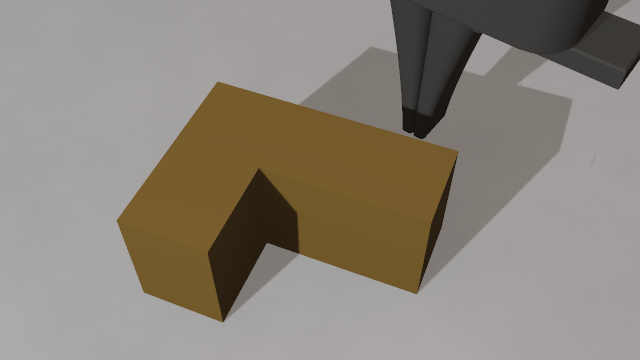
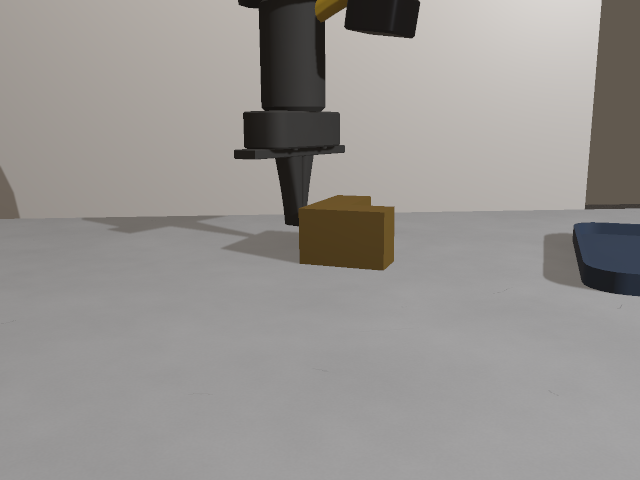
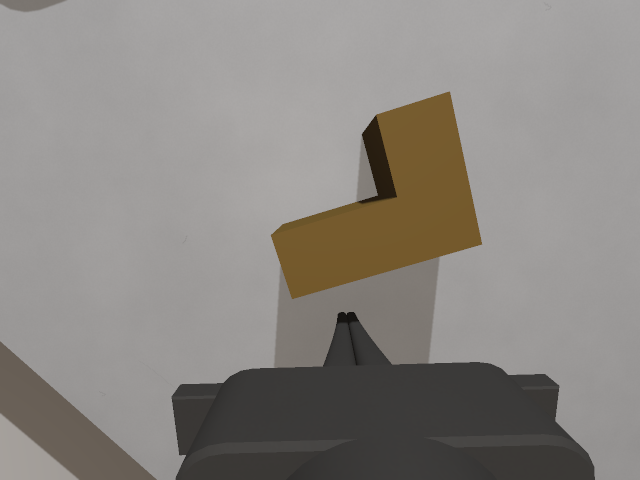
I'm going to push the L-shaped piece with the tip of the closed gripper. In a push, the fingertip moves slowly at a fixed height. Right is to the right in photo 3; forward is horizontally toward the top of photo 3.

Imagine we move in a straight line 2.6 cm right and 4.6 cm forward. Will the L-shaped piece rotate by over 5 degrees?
Yes
